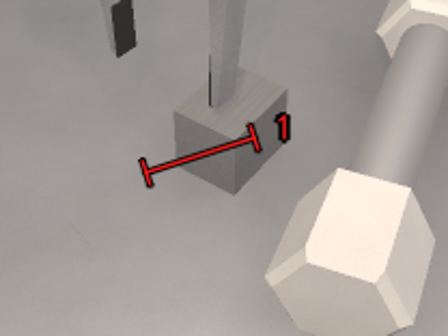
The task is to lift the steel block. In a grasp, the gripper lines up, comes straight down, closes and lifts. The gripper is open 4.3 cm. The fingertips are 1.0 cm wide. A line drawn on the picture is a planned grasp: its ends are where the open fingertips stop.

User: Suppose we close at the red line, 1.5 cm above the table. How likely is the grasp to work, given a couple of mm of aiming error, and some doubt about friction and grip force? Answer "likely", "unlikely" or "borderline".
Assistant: unlikely
